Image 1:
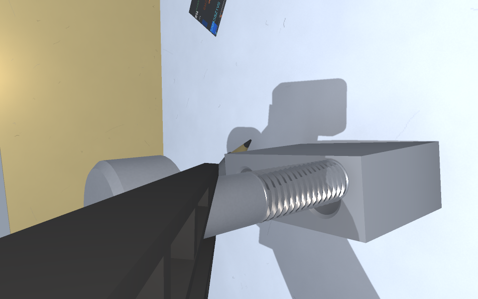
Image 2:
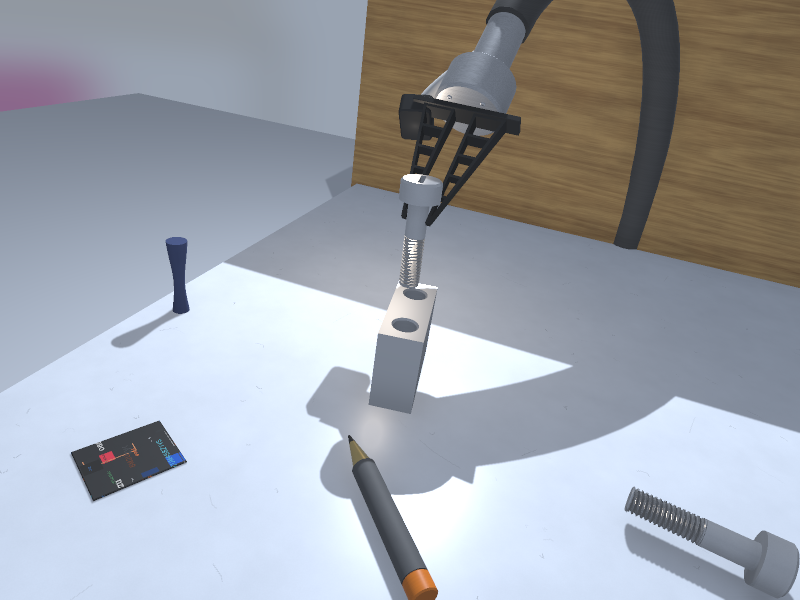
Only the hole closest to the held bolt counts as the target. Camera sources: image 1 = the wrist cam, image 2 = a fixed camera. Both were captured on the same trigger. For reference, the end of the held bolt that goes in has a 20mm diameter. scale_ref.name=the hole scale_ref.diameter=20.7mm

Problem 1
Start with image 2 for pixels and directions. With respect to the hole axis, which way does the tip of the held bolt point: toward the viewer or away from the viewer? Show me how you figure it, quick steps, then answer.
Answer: If it were straight, the held bolt would be seen about 63° from end-on
It's seen about 65° from end-on
Its rear end leans 65 - 63 = 2° away from the viewer, so its tip points toward the viewer
=> Toward
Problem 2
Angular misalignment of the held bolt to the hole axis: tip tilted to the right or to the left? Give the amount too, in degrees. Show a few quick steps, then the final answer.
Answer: Tip at (408, 284)
50 mm back along its center line: (414, 235)
If it were straight, that would be at (416, 236)
The difference has a component of 1.3 px to the left
At about 1.08 px/mm, that's 1.3 / 1.08 = 1.2 mm
Its rear end leans asin(1.2 / 50) = 1° that way, so its tip points to the right
=> Right, 1 deg
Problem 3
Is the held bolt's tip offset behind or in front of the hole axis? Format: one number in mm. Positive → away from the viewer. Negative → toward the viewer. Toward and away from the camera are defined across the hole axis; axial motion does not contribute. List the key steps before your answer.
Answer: Image 2: tip at (408, 284), hole at (415, 293)
Image 1: tip at (331, 180), hole at (320, 194)
Let g be the gap along the axis, d the offset away from image 2's camera, and s the offset to the right in image 2
s ≈ -7.8 mm
In image 2 it looks 8.4 mm out along the axis: 0.89 g + 0.46 d = 8.4
In image 1 it looks -6.7 mm out along the axis: 0.67 g - 0.73 d + 0.17 s = -6.7
Solving: g = 3.8 mm, d = 10.9 mm
=> +10.9
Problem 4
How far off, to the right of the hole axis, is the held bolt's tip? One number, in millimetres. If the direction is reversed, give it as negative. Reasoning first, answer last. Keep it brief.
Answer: Tip at (408, 284), hole at (415, 293)
Gap along the axis ≈ 3.8 mm
Pushed straight in, it lands at (408, 287)
Its miss has a component of 8.1 px to the left
Scale that way ≈ 1.04 px/mm
Offset = 8.1 / 1.04 = 7.8 mm
=> -7.8
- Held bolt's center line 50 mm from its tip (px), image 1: (249, 198)
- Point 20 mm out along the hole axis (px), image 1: (292, 202)
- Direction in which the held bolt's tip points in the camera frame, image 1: [0.78, -0.08, 0.62]
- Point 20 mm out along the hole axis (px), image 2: (418, 275)
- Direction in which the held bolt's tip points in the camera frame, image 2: [-0.10, 0.89, 0.45]
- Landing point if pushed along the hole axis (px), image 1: (336, 179)
